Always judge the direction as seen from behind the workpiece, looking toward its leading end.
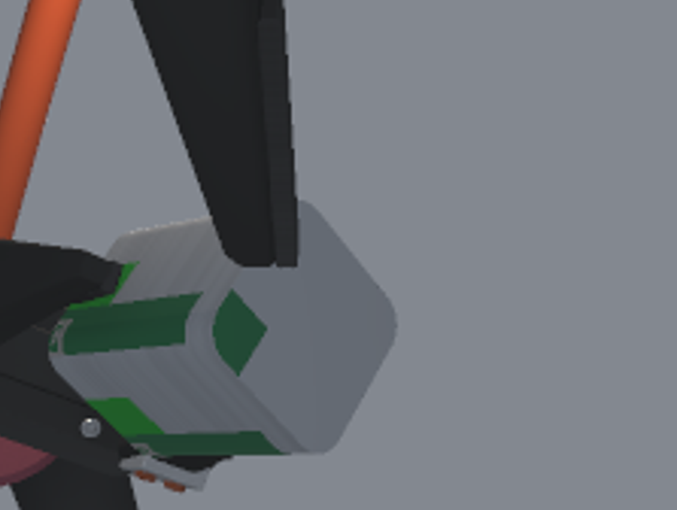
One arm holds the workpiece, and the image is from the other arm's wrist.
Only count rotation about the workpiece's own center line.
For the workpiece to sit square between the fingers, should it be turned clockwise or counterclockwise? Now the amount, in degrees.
clockwise, 18°
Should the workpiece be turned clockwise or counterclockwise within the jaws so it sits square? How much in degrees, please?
clockwise, 18°
